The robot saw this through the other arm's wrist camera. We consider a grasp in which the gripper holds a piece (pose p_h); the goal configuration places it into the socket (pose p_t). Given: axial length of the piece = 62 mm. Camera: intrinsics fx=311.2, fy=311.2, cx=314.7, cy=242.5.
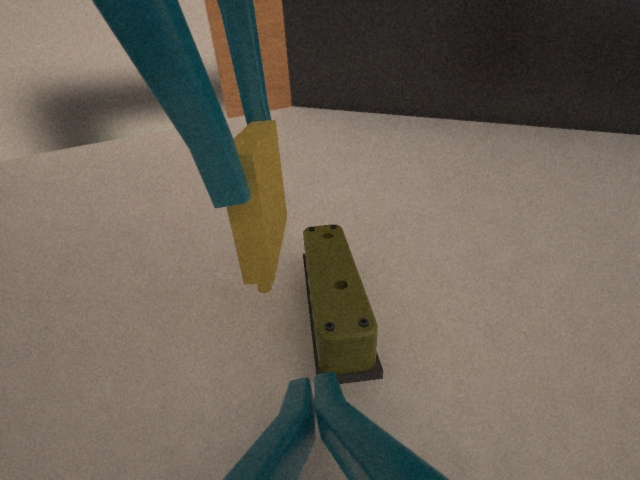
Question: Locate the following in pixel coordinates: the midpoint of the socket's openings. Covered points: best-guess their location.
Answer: (333, 257)
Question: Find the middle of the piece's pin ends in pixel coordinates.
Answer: (271, 260)
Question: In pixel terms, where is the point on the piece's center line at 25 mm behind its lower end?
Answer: (264, 216)
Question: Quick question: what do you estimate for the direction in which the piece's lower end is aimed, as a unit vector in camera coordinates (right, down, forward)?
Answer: [0.06, 0.86, 0.51]
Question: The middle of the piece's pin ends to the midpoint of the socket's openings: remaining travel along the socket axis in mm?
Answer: 2 mm
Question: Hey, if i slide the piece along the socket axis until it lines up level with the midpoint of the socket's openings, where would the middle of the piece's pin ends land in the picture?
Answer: (272, 264)
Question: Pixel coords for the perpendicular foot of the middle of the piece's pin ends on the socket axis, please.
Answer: (333, 253)
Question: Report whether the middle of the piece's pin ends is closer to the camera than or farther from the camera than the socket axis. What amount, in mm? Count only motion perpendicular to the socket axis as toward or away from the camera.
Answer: 1 mm closer
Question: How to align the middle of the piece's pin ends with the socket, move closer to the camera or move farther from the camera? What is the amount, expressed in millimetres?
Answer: 1 mm farther
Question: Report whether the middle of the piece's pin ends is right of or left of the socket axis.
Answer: Left
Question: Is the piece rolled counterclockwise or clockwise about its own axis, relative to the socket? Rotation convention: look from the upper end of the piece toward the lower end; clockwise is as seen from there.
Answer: Clockwise
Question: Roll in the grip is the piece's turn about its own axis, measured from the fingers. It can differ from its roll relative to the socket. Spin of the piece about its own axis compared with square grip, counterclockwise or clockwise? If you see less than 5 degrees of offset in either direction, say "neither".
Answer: neither
